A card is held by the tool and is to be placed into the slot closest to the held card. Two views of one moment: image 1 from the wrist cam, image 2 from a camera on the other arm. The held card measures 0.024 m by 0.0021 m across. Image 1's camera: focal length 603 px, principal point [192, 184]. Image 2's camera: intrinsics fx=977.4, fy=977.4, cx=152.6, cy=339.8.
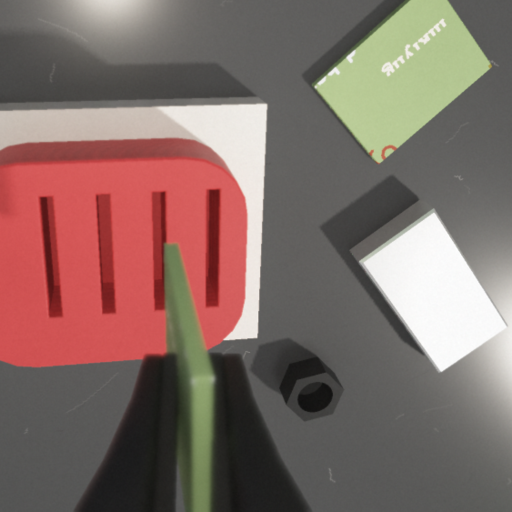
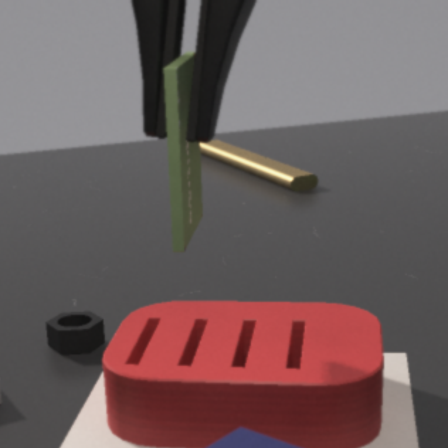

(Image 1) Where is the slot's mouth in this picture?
[159, 253]
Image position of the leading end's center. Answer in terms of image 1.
[171, 314]
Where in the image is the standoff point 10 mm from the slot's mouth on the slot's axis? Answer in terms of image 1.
[164, 278]
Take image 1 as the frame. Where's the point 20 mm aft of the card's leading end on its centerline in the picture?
[188, 399]
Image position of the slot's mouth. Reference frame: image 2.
[193, 340]
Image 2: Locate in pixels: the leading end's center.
[188, 233]
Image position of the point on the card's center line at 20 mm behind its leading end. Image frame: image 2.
[184, 127]
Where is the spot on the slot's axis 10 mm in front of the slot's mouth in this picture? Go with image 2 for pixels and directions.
[191, 292]
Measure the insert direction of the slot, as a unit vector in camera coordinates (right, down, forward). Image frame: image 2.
[0.05, 0.93, 0.38]
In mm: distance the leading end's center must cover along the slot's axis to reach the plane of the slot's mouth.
21.8 mm
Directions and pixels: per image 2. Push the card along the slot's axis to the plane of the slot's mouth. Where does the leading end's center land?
[193, 340]
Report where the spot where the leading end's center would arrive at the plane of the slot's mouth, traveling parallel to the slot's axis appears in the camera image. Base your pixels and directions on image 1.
[160, 253]
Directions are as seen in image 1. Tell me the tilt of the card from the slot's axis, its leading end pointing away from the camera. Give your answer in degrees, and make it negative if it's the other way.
0
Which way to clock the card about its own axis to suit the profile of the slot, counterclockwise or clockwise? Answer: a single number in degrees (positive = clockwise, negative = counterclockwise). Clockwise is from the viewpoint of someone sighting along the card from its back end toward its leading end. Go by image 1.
0
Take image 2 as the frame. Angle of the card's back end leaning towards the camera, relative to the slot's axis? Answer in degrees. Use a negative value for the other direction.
0
